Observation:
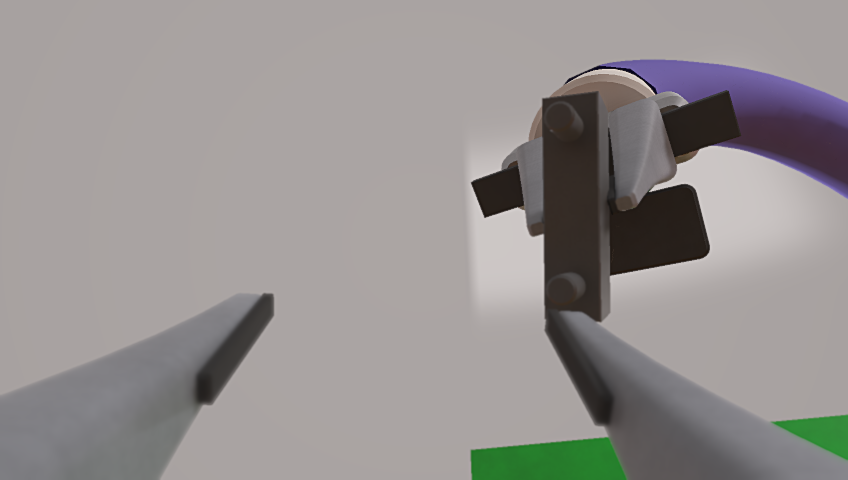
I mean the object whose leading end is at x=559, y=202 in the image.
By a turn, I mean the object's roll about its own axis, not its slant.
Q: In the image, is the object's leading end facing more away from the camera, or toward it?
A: toward

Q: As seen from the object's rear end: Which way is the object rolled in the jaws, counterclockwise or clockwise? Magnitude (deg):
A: counterclockwise, 15.1°
